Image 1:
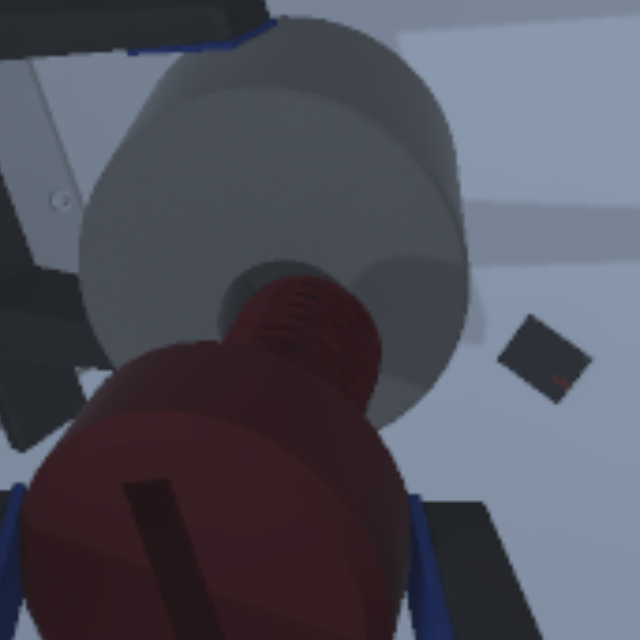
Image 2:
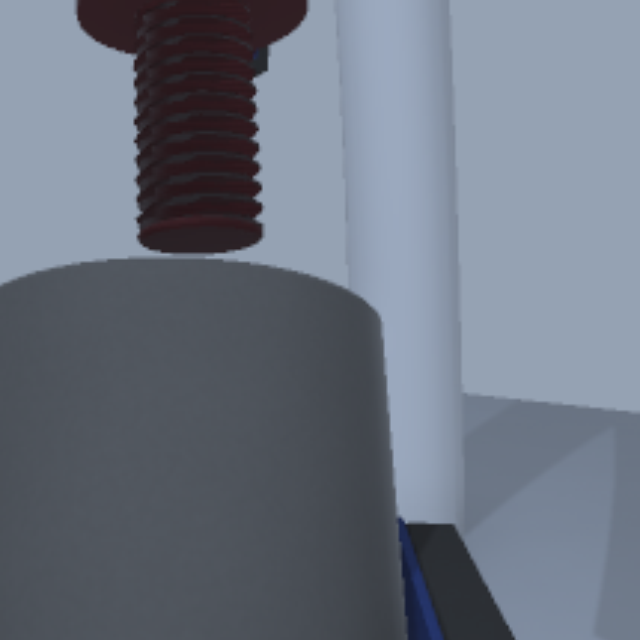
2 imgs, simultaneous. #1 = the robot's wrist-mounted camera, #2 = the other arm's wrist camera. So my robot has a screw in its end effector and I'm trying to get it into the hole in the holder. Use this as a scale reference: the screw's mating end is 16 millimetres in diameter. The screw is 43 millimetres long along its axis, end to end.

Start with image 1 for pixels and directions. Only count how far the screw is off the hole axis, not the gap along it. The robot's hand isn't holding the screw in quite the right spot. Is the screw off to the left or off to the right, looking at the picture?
It's off to the right.

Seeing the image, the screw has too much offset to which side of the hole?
The right

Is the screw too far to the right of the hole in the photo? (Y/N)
Y

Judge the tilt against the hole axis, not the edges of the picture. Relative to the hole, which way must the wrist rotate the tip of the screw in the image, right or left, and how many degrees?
Left, 8.4 degrees

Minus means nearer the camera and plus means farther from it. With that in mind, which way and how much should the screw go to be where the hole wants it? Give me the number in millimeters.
+5 mm

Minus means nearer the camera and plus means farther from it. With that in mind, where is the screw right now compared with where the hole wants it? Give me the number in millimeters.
-5 mm

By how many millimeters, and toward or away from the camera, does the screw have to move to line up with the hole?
5 mm away from the camera.
